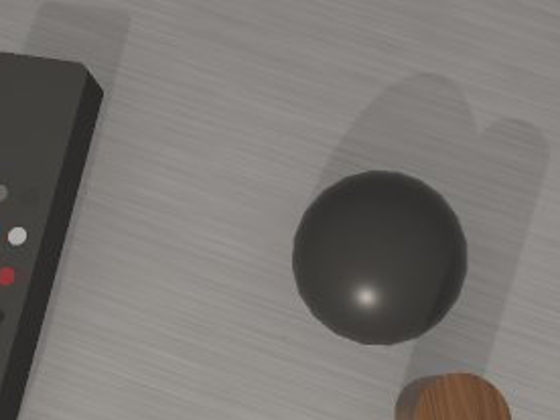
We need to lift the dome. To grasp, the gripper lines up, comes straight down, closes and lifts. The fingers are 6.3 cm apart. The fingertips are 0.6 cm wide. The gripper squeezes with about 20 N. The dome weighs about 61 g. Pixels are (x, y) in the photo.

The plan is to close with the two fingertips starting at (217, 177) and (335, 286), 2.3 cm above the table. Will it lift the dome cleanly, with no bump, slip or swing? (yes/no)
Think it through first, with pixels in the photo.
Way in: a finger hits the dome at (341, 279).
Answer: no
